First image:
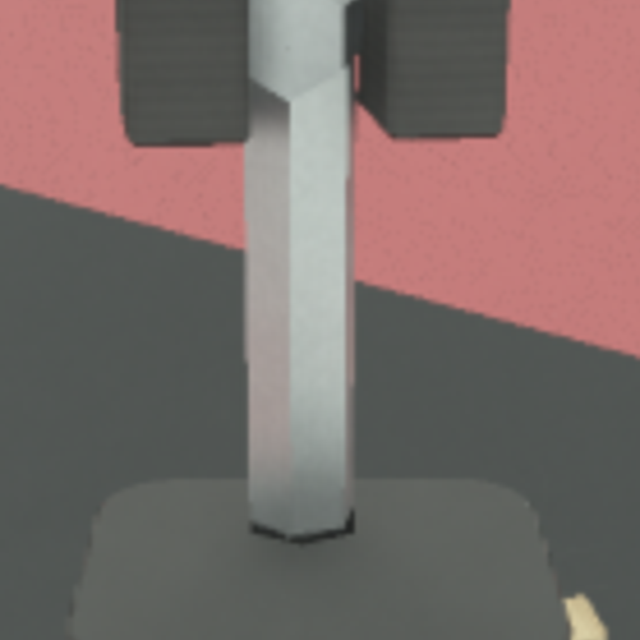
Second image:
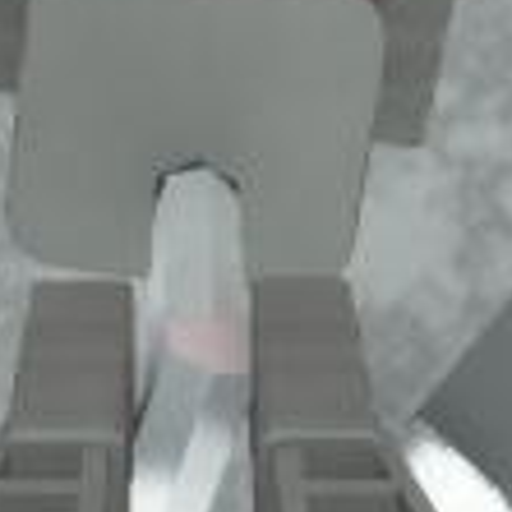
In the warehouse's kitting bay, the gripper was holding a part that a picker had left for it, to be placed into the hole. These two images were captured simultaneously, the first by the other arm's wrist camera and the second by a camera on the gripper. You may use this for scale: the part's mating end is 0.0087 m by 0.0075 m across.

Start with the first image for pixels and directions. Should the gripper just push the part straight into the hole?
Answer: Not yet. Roll the part 10° anticlockwise, as seen from its rear end. Then slide it straight in.
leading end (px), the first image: (301, 519)
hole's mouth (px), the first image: (303, 520)
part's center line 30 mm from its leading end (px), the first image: (300, 143)
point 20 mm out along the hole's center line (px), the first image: (302, 278)
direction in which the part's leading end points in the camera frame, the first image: [0.00, 0.92, 0.40]
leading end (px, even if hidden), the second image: (195, 202)
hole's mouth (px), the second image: (194, 201)
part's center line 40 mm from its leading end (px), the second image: (197, 405)
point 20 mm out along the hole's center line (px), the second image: (195, 290)
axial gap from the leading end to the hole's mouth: 0.000 m
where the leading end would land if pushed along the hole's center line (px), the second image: (195, 202)
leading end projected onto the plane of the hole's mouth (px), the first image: (301, 520)
